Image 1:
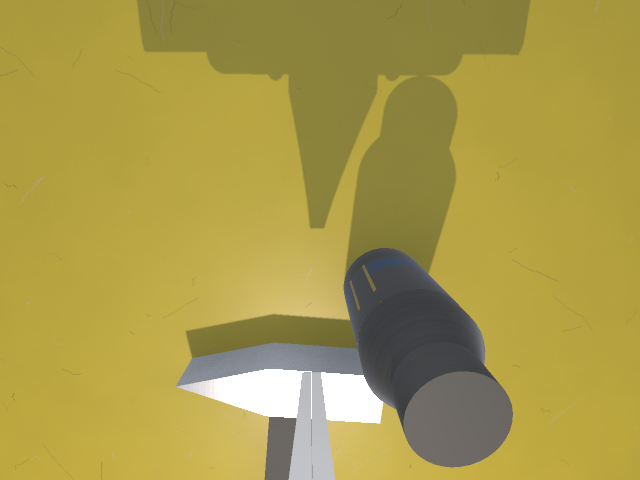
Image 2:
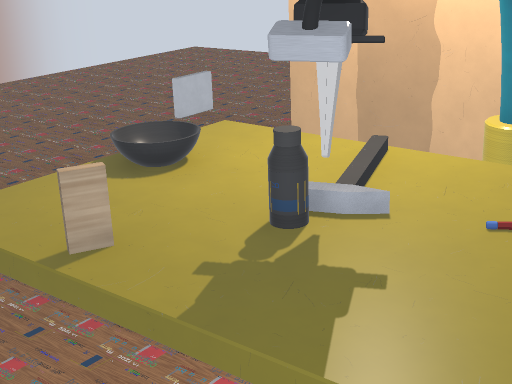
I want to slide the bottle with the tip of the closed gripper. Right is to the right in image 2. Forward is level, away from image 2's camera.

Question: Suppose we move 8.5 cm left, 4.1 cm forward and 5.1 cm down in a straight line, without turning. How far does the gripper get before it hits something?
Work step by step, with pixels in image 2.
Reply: Path of the gripper's tip: [325, 157] to [245, 194]
Height above the table: 6.9 cm to 1.8 cm
After 1.8 cm, a finger hits the bottle at [307, 162].
Answer: About 1.8 cm
